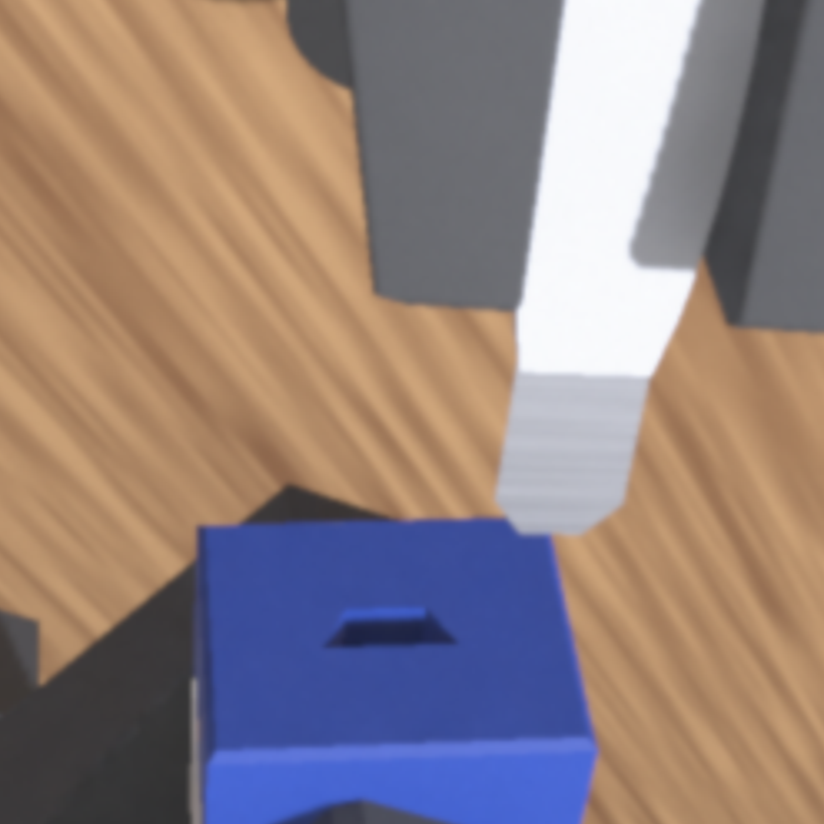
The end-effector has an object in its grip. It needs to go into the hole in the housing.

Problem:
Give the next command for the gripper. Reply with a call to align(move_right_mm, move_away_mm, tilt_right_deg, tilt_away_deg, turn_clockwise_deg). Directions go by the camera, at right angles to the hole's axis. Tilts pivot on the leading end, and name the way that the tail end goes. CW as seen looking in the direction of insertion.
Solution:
align(-6.1, 1.9, 0, -5, -3)
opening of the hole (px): (388, 627)
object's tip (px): (549, 527)
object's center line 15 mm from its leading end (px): (603, 239)
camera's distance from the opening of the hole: 9.6 cm
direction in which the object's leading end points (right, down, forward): [-0.06, 0.84, 0.53]
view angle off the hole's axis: 36°
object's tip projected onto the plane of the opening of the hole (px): (519, 689)
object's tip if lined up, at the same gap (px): (407, 464)
